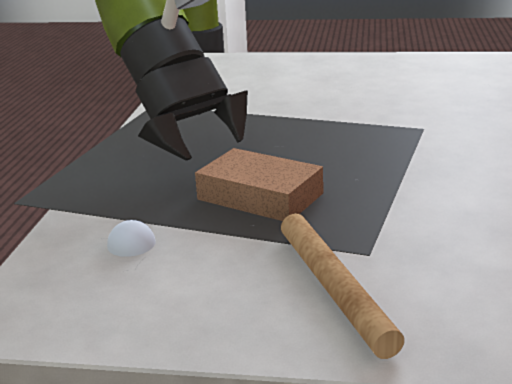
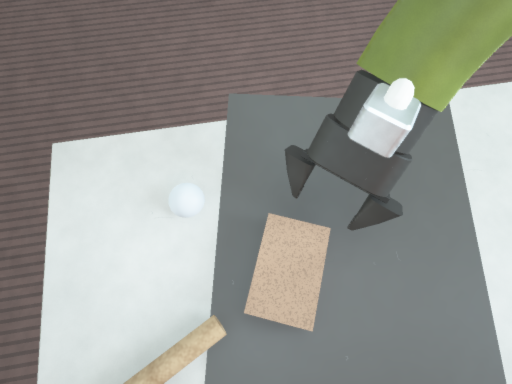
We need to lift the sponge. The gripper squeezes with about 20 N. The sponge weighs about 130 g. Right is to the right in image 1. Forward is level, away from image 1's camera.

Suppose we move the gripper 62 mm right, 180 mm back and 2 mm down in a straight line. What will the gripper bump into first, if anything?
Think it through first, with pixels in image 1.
Path of the gripper's tip: (215, 149) to (286, 243)
Height above the table: 27 mm to 25 mm
After 25 mm, a finger hits the sponge at (246, 150).
Answer: The sponge
